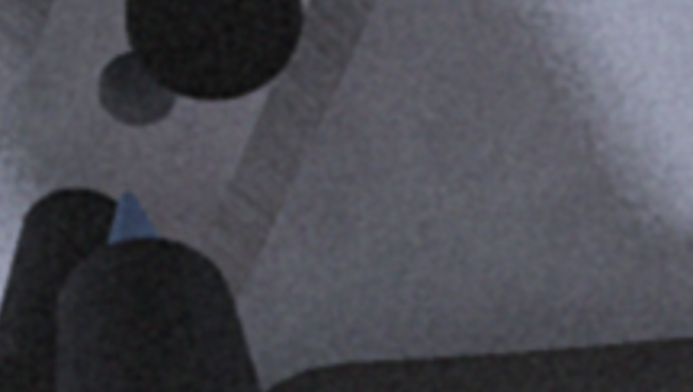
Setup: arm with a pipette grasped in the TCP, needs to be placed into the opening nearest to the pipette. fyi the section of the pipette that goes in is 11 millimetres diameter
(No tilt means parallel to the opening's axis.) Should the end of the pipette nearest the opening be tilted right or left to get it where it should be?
right

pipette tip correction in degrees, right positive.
5.1

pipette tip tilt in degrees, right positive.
-5.1

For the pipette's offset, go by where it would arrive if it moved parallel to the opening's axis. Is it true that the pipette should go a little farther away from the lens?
No

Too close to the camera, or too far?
Too far.

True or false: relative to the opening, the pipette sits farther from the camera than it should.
True

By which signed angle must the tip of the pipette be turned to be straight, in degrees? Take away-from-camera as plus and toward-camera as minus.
-4.7°
